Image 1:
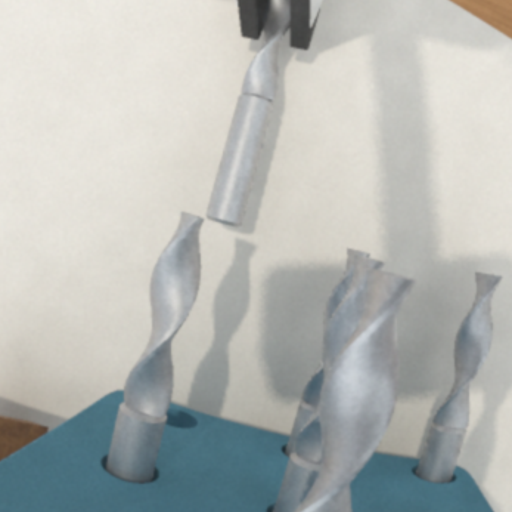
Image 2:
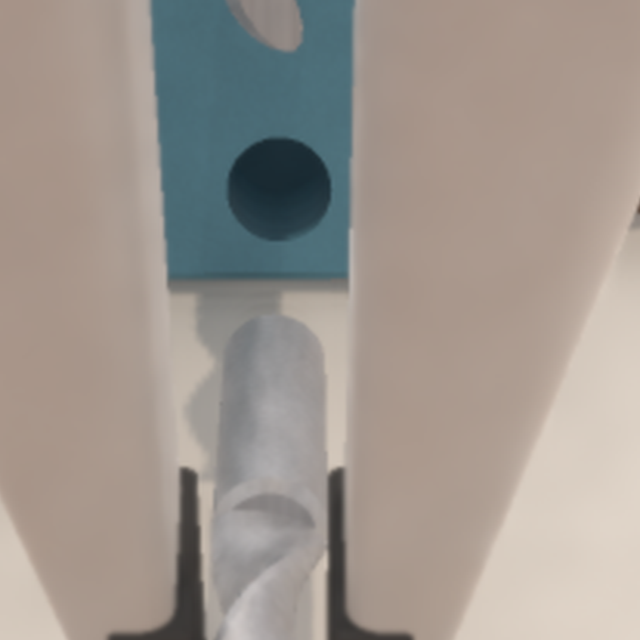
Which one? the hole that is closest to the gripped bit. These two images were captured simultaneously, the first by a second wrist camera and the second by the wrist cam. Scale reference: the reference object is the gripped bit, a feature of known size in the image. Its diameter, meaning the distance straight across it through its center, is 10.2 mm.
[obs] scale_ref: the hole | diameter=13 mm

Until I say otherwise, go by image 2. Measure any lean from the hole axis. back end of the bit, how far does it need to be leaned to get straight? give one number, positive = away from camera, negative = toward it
-2.1°
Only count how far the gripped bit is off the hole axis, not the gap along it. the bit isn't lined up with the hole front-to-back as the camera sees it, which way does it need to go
back, away from the camera
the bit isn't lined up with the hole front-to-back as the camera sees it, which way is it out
forward, toward the camera
